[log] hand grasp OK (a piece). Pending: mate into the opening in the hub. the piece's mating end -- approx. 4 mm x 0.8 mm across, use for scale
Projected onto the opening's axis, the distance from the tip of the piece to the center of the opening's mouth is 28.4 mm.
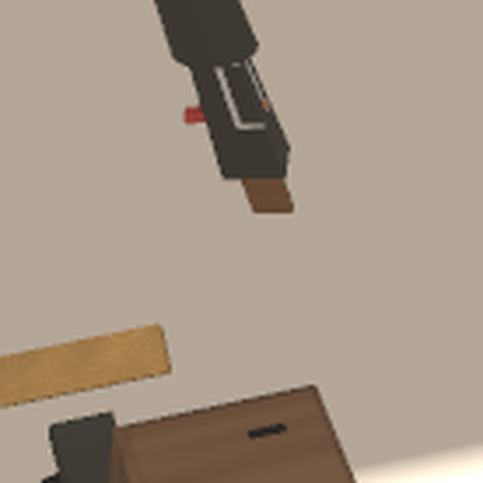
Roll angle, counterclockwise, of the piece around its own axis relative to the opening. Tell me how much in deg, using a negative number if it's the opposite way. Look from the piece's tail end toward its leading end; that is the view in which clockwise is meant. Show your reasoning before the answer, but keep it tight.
Across its leading end, its midline runs from (254, 210) to (293, 210)
Matched to the opening, that would run from (255, 218) to (292, 203)
So it's rolled about 26° clockwise
=> -26
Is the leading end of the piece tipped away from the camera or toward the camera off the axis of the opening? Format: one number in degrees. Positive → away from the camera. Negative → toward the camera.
7
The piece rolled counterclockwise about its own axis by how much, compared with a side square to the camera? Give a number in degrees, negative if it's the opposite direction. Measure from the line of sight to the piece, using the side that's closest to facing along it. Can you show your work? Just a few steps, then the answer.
Across its leading end, its midline runs from (254, 210) to (293, 210)
Square to the camera, that would run from (254, 217) to (293, 203)
So it's rolled about 24° clockwise
=> -24
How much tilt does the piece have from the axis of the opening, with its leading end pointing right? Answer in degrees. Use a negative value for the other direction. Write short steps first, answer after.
Leading end at (273, 210)
20 mm back along its center line: (227, 86)
If it were straight, that would be at (299, 72)
The difference has a component of 67.2 px left
At about 11.18 px/mm, that's 67.2 / 11.18 = 6.0 mm
Its tail end leans asin(6.0 / 20) = 17° that way, so its leading end points right
=> 17
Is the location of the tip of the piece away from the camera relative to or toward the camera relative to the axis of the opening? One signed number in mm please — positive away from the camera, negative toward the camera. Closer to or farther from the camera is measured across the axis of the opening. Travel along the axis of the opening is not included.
7.1
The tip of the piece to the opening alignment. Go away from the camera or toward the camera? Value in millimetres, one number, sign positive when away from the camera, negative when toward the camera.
-7.1
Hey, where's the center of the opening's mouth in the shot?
(267, 431)
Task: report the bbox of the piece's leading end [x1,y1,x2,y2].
[253, 207, 294, 214]
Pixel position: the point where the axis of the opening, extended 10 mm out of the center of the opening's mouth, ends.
(278, 380)
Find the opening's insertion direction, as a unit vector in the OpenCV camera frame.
[-0.04, 0.65, 0.76]
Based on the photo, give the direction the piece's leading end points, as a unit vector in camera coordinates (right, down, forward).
[0.28, 0.59, 0.76]
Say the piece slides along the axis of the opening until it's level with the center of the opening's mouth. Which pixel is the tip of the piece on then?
(244, 370)
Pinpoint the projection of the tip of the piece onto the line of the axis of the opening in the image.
(300, 274)
